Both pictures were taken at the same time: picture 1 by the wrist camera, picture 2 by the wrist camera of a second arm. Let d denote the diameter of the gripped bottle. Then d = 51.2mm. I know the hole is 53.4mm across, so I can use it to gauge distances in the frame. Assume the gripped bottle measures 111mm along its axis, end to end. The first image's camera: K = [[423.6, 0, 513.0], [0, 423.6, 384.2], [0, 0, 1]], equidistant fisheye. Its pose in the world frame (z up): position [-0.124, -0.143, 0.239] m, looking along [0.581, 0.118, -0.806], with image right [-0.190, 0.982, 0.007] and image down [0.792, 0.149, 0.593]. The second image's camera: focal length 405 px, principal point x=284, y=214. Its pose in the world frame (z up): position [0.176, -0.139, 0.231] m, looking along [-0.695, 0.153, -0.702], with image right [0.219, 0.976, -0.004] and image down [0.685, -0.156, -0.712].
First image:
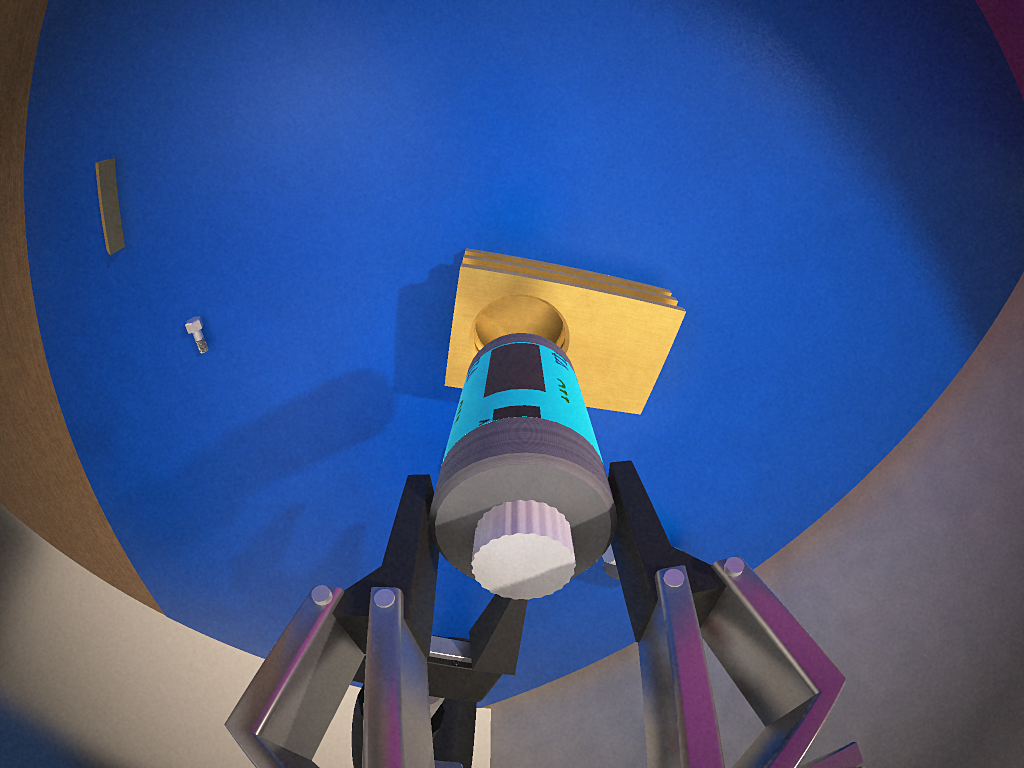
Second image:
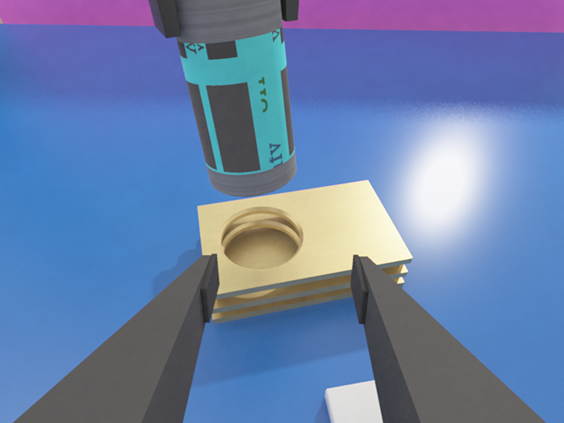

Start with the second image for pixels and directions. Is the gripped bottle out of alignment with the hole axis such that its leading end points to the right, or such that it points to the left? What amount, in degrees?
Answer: right, 5 degrees
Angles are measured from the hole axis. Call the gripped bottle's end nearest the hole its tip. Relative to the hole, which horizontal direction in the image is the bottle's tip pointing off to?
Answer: Right
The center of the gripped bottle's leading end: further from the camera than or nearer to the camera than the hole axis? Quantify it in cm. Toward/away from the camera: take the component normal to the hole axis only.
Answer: further, 0.44 cm
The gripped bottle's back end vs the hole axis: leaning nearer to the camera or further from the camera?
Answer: further
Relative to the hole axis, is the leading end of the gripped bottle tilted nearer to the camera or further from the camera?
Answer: nearer
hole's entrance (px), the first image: x=519, y=340
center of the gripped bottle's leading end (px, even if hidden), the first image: x=521, y=383
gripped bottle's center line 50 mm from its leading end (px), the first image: x=521, y=440
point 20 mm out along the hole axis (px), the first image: x=520, y=359
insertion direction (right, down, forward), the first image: [-0.01, -0.59, 0.81]
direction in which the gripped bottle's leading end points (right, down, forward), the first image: [0.01, -0.41, 0.91]
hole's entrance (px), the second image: x=260, y=236
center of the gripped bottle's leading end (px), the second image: x=253, y=175
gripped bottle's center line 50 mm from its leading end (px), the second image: x=239, y=91
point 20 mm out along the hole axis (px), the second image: x=259, y=214
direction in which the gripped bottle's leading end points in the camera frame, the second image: [0.10, 0.83, 0.55]
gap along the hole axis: 4.80 cm
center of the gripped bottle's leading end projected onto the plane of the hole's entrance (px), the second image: x=257, y=231
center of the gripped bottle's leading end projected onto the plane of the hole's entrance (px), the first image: x=519, y=333
